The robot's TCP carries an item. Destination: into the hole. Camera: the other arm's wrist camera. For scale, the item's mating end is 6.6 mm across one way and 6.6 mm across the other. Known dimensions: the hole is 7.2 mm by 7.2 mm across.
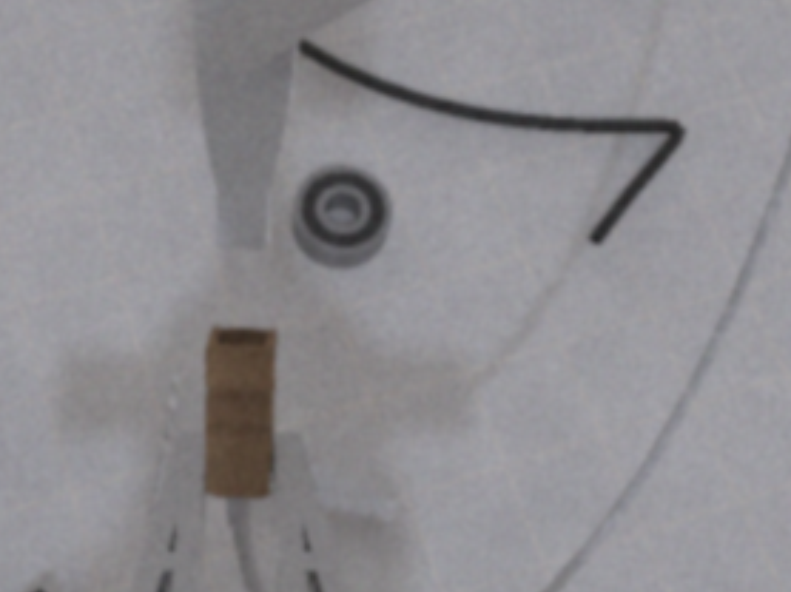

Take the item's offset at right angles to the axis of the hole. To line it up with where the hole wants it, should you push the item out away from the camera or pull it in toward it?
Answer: Push out
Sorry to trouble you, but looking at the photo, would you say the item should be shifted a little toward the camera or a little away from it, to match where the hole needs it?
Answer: away
